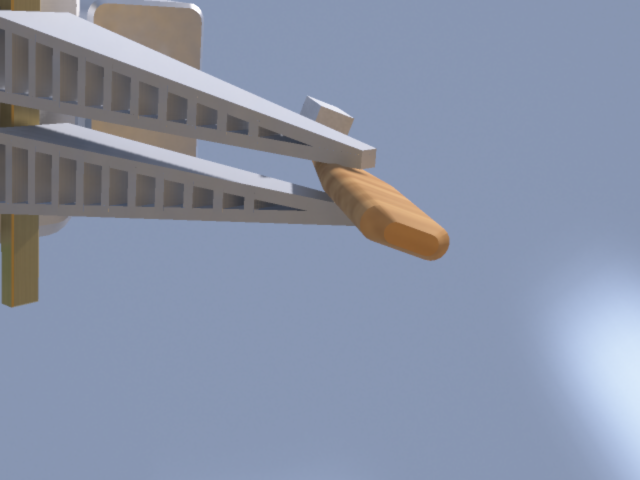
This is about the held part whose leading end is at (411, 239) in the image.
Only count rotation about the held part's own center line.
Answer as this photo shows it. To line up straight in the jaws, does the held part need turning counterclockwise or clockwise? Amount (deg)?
17.8° counterclockwise
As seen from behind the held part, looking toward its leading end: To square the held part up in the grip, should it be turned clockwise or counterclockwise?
clockwise
